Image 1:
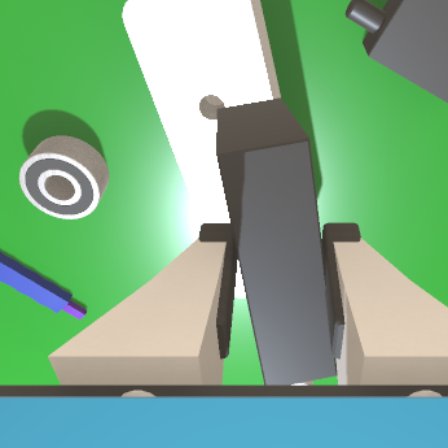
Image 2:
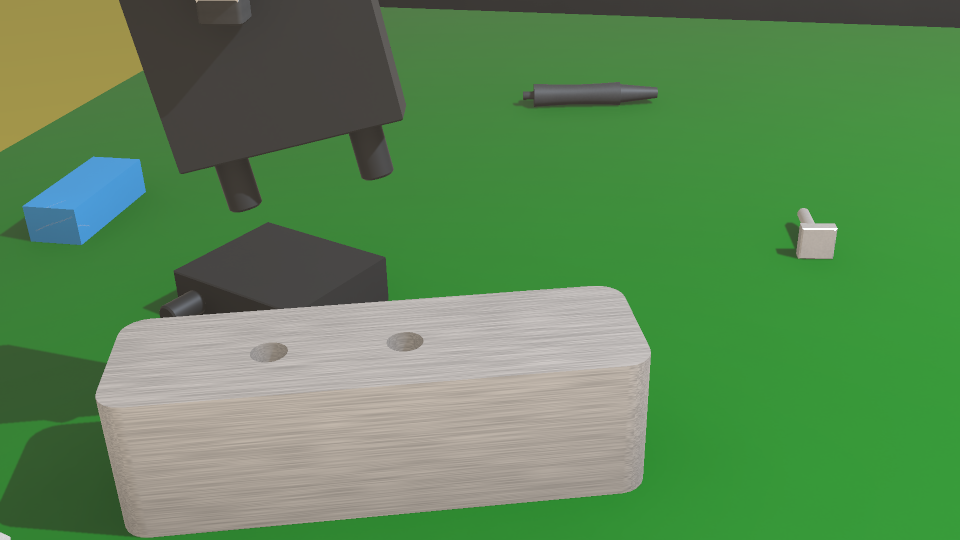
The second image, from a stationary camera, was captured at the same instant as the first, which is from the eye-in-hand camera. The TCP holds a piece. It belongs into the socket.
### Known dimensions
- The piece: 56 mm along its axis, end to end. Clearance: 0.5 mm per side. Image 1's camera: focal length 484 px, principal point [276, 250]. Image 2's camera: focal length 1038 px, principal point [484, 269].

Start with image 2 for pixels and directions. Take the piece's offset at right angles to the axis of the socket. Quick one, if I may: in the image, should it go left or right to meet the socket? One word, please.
right

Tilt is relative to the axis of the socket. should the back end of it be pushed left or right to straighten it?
right

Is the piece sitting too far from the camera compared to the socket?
Yes

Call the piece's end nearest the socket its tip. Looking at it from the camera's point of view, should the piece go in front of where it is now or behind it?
front

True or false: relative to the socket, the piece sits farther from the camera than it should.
True

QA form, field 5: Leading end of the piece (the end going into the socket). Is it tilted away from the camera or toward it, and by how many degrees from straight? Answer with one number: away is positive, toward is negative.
-10°

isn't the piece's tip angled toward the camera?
yes

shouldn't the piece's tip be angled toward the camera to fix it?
no
